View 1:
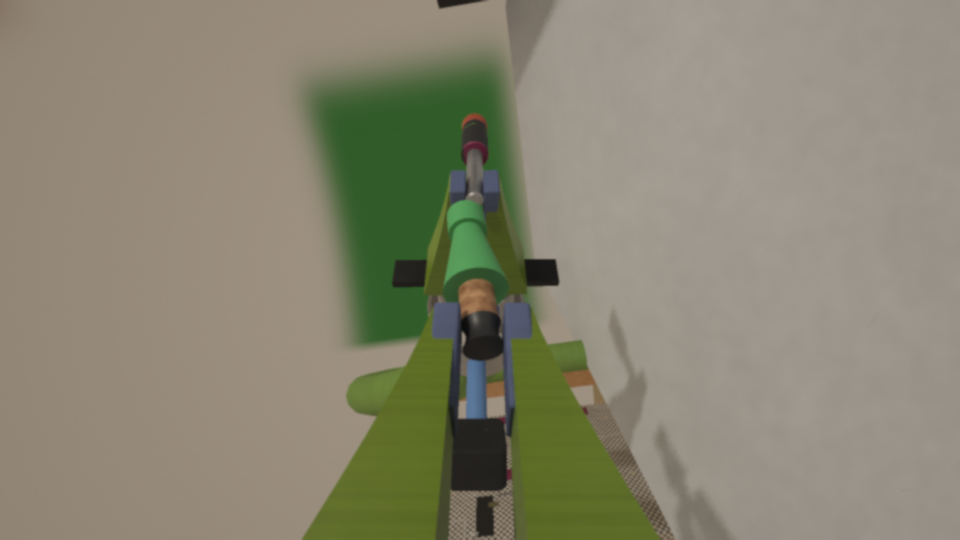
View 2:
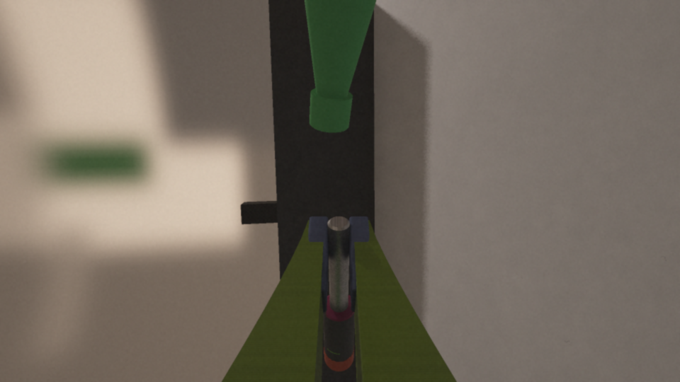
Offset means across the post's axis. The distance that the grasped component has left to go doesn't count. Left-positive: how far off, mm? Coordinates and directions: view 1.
4 mm
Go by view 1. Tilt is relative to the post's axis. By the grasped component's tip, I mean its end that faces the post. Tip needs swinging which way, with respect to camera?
Away from the camera.
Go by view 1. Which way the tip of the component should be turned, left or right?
It should be turned to the right.
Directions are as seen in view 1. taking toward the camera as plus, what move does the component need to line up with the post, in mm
-15 mm
